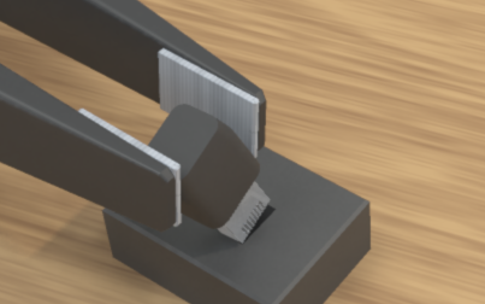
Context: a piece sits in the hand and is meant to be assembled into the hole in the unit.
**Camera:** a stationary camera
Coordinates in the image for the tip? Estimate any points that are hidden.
(245, 216)
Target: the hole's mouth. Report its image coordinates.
(246, 219)
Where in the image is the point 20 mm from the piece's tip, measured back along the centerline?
(210, 177)
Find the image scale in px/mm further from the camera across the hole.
3.4
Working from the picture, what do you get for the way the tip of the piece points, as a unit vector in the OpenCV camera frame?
[0.31, 0.49, 0.81]
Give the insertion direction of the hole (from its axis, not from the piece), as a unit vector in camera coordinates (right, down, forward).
[0.02, 0.71, 0.70]
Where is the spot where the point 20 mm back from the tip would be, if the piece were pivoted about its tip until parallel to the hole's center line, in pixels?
(238, 156)
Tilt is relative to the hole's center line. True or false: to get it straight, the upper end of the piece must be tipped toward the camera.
False
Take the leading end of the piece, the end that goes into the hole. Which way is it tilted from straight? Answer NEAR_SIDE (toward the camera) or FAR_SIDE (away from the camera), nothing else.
FAR_SIDE
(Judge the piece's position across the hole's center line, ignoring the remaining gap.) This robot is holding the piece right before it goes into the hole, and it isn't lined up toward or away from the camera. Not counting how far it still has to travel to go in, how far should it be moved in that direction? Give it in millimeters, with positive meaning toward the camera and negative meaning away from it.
-1 mm
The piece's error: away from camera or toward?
Toward the camera.
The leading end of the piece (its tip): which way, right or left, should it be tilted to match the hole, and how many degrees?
Left, 18°
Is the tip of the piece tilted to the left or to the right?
The tip is tilted to the right.
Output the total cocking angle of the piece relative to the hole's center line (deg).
21
